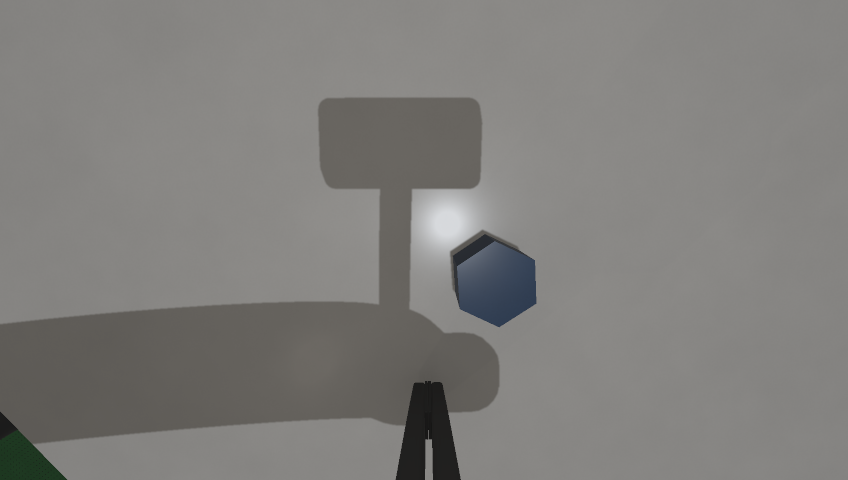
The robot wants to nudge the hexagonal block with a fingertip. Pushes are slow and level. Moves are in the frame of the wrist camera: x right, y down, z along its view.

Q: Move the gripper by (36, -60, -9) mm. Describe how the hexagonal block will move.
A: It slides, and turns counterclockwise by about 35° (seen from above).

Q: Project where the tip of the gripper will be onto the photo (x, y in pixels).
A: (504, 275)

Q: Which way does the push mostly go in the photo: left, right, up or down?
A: up

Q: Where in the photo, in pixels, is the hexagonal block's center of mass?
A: (491, 278)

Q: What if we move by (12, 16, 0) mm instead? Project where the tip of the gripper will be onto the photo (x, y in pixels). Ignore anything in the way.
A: (452, 424)
